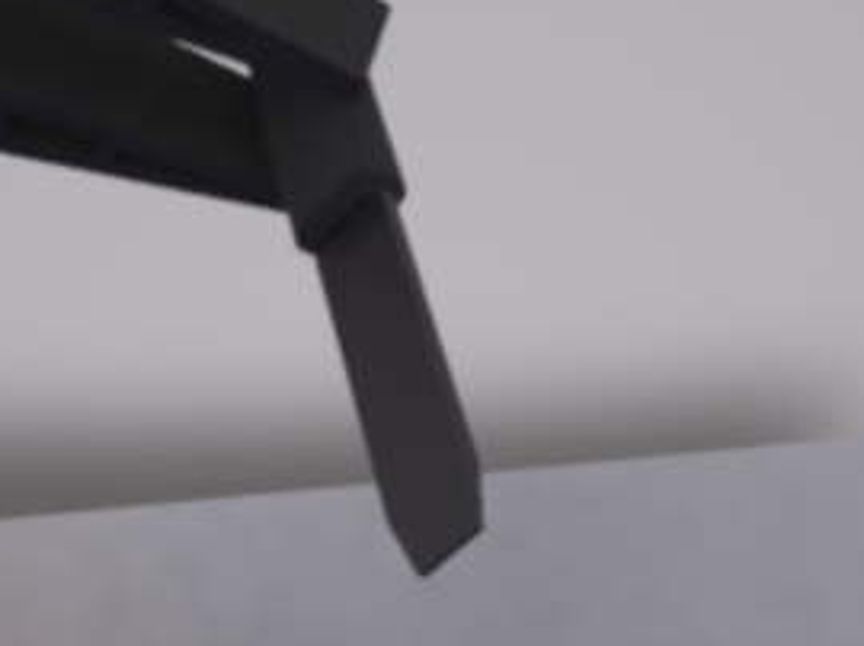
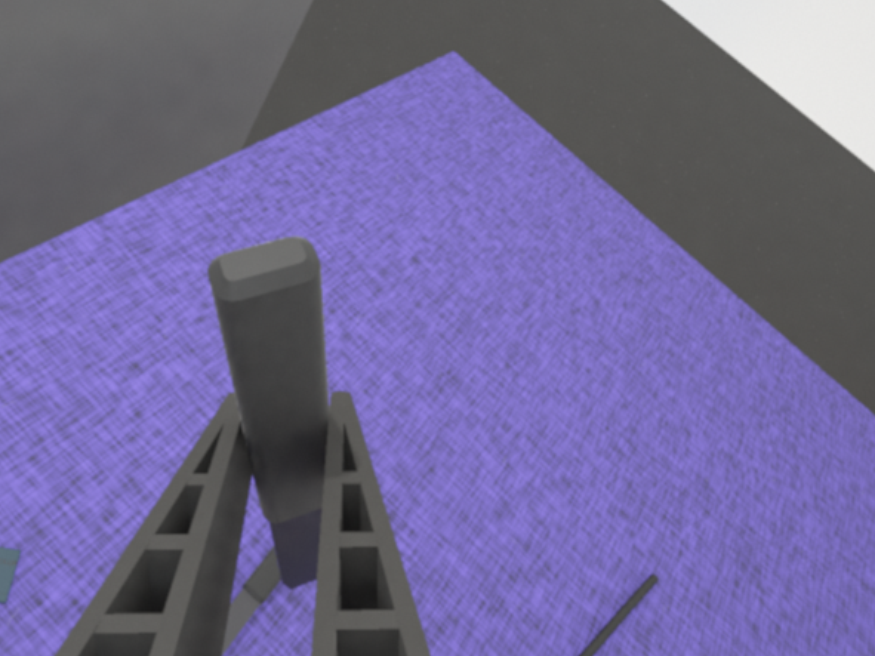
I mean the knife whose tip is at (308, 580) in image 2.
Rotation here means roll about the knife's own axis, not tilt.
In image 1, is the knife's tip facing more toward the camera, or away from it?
Toward
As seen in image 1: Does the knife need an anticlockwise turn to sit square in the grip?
Yes
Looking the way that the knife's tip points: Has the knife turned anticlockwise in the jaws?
Yes
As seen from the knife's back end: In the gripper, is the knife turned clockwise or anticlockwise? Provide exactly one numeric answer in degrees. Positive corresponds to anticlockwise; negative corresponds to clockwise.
20
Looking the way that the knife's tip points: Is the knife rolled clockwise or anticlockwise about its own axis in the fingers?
Anticlockwise
